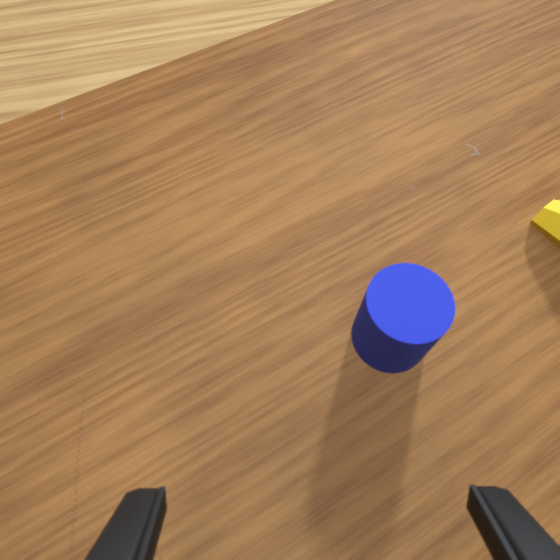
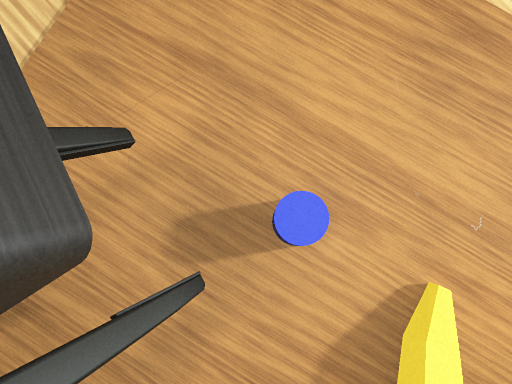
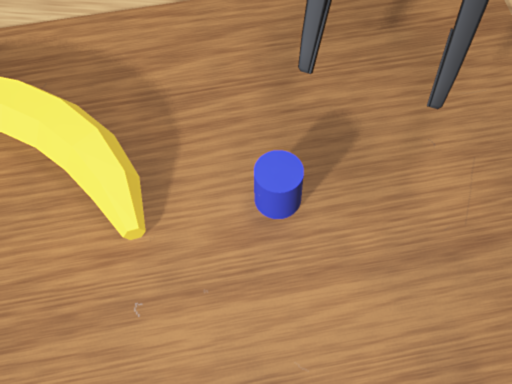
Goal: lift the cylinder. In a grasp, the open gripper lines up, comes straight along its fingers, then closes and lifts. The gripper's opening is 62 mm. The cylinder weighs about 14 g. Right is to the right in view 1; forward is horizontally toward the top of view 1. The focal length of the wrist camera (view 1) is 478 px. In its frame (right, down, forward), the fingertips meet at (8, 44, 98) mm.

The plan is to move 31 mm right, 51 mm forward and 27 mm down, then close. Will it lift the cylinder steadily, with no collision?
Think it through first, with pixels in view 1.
Open fingertips: (304, 320) and (505, 320)
Their height above the table: 19 mm
Way in: clear.
The fingers overlap it by 14 mm from their tips.
Width at the pads: 25 mm
Once gripped, the pads press on it head-on.
Weight: about 14 g
Center of mass: (398, 320)
The pads can hold that.
Answer: Yes.
